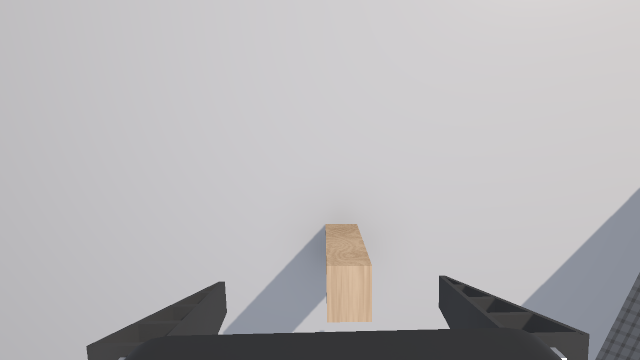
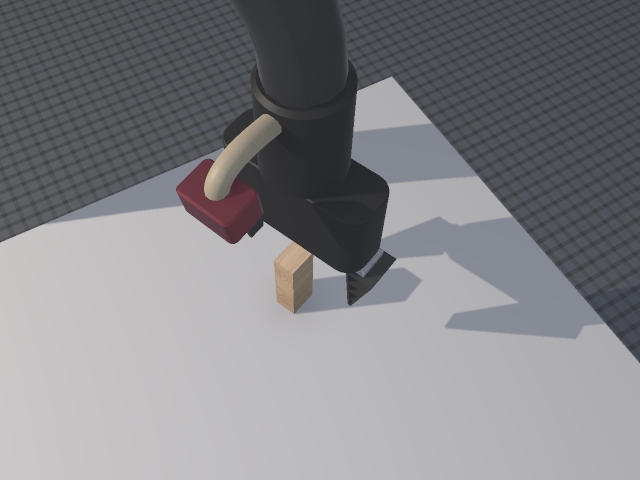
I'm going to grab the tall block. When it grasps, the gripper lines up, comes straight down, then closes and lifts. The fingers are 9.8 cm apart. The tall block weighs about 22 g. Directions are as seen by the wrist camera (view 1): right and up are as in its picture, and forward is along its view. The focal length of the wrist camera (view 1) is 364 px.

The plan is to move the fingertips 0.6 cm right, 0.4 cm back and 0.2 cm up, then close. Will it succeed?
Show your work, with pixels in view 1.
Open fingertips: [237, 295] and [455, 289]
Their height above the table: 6.7 cm
Way in: clear.
The fingers overlap it by 0.6 cm from their tips.
Width at the pads: 1.9 cm
Once gripped, the pads press on it head-on.
Weight: about 22 g
Center of mass: [344, 264], 0.2 cm horizontally from the middle of where it's gripped
The pads can hold that.
Answer: Yes
